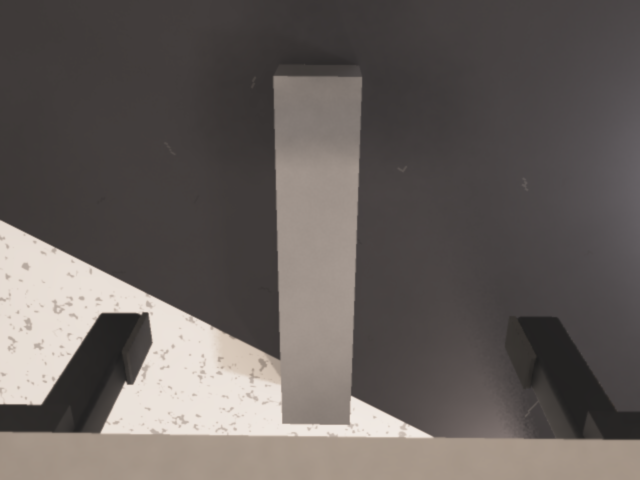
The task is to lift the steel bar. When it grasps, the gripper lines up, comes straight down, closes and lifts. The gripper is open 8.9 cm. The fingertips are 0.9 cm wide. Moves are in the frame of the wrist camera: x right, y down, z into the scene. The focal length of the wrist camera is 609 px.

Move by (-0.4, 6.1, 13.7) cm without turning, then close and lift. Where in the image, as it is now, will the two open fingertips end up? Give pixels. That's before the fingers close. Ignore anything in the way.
(222, 413) and (408, 415)

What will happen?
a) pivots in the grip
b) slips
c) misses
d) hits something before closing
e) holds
c
